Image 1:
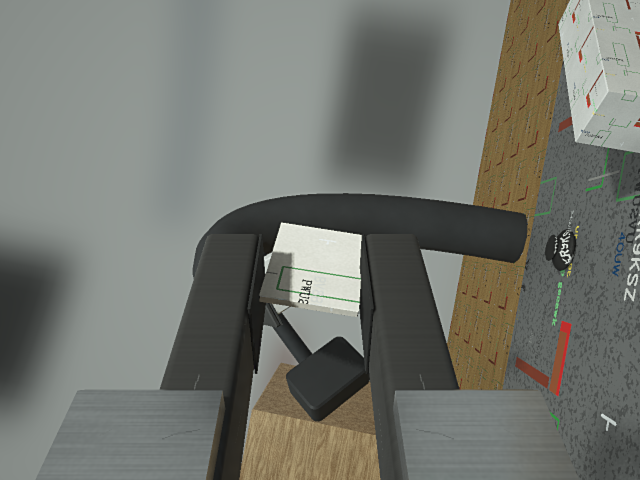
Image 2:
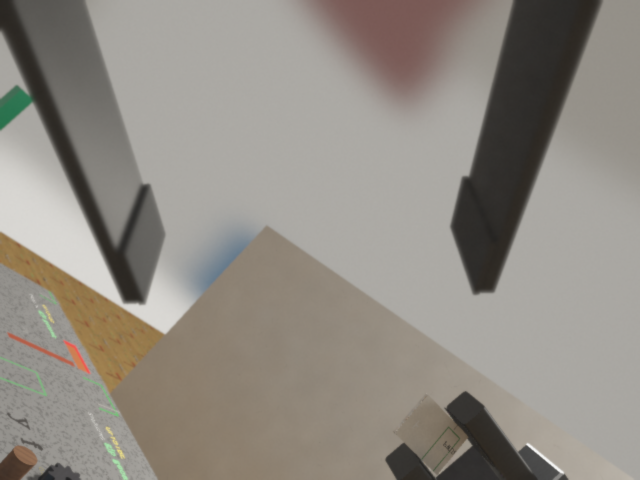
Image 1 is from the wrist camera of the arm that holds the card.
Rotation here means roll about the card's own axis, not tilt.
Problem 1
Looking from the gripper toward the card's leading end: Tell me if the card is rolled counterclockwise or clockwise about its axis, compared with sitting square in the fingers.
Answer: Clockwise
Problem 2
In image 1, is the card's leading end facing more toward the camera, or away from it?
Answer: Away
